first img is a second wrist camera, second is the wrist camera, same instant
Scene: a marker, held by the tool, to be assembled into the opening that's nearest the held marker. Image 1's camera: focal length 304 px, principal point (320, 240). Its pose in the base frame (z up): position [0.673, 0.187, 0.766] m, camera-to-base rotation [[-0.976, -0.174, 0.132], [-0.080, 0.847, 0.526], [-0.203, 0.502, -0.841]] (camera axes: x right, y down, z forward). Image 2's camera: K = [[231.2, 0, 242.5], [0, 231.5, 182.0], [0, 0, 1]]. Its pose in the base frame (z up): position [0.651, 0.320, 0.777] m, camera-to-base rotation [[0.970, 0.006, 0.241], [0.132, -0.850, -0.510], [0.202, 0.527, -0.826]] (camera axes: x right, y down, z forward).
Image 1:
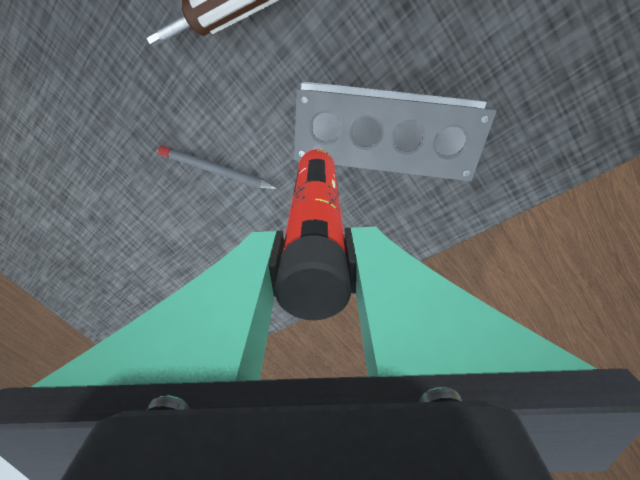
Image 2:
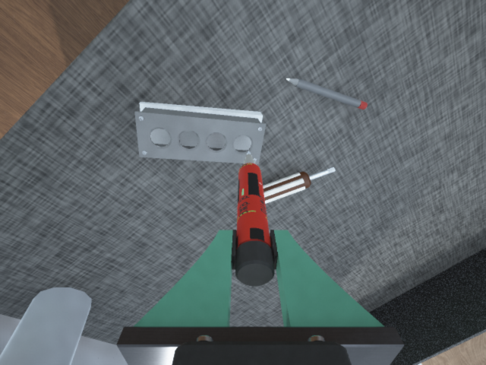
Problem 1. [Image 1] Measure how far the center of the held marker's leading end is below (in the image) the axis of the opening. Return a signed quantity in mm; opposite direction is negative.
4.7

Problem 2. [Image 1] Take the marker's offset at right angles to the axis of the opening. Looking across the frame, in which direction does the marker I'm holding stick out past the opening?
To the left.

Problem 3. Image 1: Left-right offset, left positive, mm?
1.6 mm

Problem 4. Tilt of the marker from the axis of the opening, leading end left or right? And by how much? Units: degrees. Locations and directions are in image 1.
7° left
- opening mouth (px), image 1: (325, 128)
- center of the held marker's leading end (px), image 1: (317, 146)
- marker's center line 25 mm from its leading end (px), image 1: (317, 158)
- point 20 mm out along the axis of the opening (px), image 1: (321, 134)
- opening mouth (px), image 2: (242, 144)
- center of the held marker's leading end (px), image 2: (248, 151)
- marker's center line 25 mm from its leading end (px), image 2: (249, 164)
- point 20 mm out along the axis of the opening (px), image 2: (245, 152)
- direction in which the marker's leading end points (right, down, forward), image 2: [0.00, -0.52, 0.85]
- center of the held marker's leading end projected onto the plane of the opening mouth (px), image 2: (244, 140)
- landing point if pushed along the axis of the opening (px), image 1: (323, 135)

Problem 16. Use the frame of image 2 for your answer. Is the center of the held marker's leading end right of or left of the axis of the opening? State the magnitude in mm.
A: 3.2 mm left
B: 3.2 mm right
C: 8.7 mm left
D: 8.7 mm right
B
